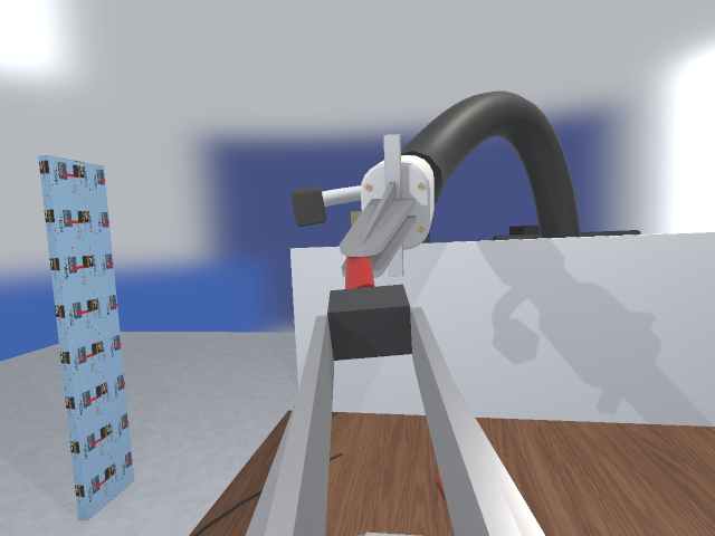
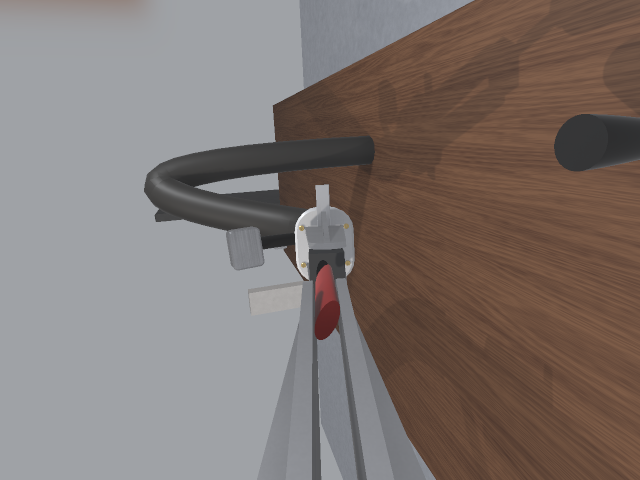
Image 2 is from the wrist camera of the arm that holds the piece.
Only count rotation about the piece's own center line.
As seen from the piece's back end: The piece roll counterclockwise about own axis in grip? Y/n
no

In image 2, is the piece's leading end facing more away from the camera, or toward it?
away

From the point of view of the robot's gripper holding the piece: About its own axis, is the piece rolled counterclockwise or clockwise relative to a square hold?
clockwise

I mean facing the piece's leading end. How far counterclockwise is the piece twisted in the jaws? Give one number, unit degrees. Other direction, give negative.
+28
